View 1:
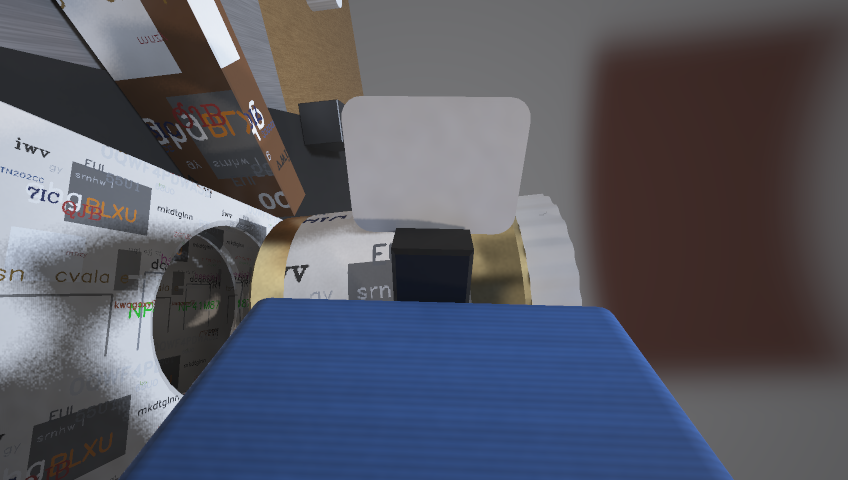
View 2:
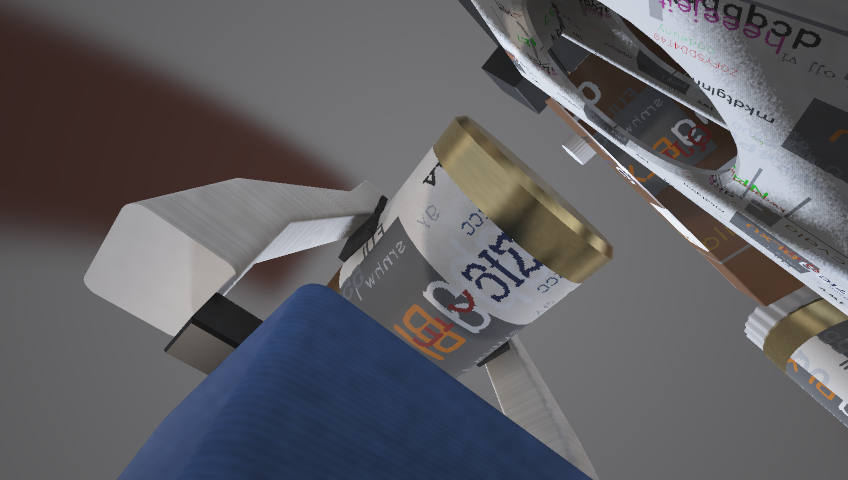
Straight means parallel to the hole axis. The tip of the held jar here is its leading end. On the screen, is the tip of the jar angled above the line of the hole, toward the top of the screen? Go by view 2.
Yes

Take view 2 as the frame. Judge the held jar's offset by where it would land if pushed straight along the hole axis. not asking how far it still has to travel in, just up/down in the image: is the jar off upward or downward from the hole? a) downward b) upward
a

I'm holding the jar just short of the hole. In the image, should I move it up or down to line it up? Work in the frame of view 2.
up

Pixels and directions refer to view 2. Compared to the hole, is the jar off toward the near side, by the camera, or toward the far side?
Toward the far side, 1 mm.
